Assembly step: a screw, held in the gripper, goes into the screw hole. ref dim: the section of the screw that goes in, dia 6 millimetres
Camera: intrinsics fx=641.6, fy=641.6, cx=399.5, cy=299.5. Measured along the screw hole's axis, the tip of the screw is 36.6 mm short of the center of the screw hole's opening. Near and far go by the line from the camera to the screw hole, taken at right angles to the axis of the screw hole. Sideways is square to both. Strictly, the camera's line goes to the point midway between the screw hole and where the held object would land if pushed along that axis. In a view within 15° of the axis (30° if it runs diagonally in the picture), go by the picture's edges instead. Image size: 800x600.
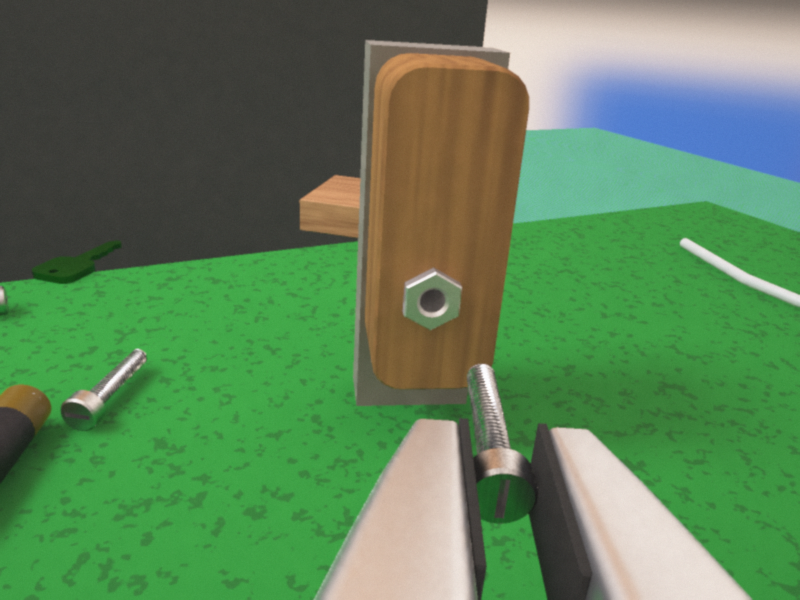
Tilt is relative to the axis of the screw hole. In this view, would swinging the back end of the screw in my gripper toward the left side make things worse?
Yes
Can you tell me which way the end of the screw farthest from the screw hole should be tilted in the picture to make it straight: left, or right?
Right
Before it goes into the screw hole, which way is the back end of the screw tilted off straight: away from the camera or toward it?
The back end is tilted 3° toward the camera.
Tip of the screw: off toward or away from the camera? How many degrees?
Away, 3°
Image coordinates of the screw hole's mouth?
[433, 302]
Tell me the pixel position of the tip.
[480, 375]
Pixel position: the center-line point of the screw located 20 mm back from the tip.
[491, 435]
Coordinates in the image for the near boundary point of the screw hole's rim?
[428, 291]
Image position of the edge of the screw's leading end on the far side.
[485, 386]
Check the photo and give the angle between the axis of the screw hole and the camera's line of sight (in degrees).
28
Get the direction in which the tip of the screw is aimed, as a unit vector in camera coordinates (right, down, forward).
[0.02, -0.43, 0.90]
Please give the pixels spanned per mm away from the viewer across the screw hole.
3.4
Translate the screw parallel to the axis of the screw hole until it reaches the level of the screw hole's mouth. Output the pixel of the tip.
[447, 299]
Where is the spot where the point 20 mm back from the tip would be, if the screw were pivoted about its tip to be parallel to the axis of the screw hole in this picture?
[507, 435]
